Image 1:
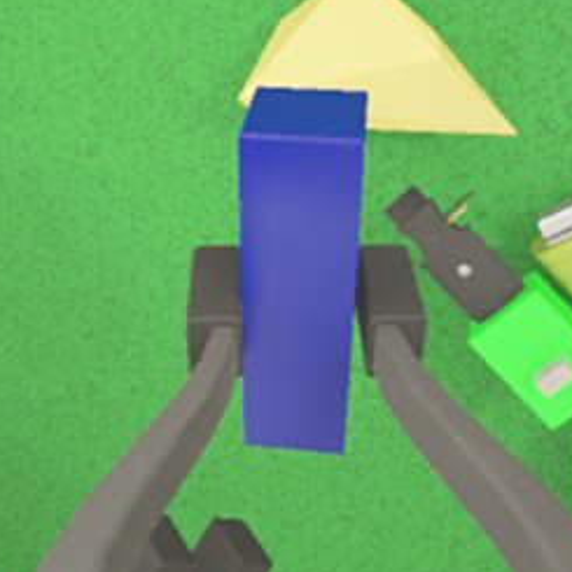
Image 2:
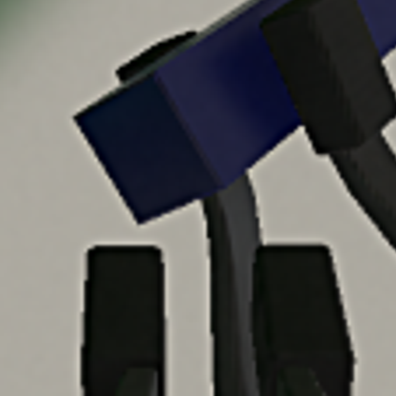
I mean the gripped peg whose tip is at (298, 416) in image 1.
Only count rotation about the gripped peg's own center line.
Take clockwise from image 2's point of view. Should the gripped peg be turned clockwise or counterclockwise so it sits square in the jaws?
Clockwise
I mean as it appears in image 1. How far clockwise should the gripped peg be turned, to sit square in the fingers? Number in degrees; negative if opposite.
-8
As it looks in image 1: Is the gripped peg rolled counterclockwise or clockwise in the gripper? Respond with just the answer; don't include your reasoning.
Clockwise
